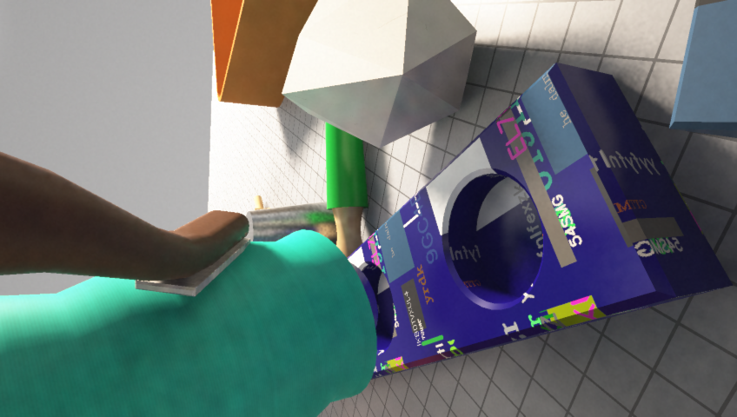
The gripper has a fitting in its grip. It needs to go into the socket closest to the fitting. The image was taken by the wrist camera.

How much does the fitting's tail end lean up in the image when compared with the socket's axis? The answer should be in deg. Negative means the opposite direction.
-11
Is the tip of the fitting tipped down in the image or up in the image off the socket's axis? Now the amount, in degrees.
Up, 11°
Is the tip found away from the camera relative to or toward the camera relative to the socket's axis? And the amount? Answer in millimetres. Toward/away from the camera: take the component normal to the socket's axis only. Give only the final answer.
Toward, 16.0 mm
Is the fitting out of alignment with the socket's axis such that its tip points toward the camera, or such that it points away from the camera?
Away
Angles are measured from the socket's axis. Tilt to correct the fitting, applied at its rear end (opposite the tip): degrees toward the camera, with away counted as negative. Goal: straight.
-13°
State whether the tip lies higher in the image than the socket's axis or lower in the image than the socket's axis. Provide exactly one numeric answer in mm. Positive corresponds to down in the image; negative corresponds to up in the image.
-2.5
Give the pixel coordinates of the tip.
(348, 300)
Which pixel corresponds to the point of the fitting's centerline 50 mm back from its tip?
(127, 388)
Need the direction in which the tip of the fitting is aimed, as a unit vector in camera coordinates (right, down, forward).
[0.72, -0.15, 0.68]
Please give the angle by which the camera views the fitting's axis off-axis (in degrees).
53°
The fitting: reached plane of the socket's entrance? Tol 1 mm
No
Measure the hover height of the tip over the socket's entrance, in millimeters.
14.3 mm
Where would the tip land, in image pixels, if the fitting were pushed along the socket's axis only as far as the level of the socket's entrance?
(396, 294)
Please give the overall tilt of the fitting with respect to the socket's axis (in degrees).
18°
